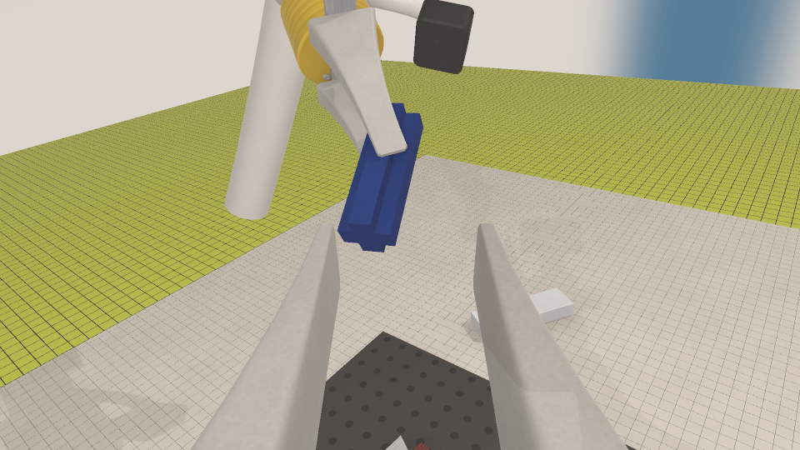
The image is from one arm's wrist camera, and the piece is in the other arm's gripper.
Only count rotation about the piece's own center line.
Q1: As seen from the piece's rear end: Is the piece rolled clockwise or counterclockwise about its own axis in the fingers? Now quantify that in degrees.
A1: Clockwise, 15 degrees
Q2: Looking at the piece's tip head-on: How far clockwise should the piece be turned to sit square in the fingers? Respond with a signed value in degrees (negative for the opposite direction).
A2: 15
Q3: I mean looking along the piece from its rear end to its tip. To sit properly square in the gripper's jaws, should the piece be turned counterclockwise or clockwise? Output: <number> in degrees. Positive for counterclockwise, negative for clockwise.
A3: 15
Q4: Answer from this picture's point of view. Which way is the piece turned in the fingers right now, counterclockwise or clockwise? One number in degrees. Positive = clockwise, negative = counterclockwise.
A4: -15
